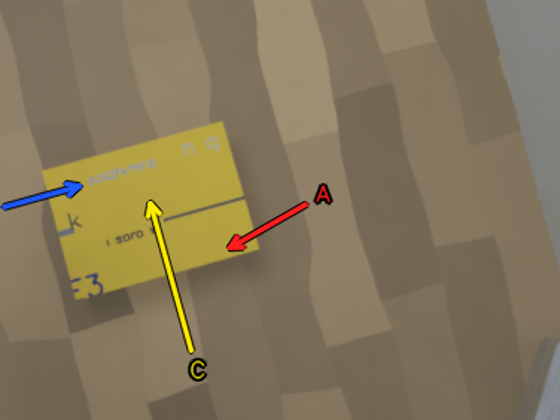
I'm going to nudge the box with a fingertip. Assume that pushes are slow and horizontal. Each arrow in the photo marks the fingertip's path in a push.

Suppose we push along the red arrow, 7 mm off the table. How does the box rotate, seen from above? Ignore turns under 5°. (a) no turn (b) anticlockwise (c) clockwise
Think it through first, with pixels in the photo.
The push goes from (305, 204) to (229, 247).
In the photo, it goes mostly left.
The center of mass is at (152, 212).
The push's line passes below the center of mass.
Pushing left, below the center of mass, turns it clockwise.
Answer: c
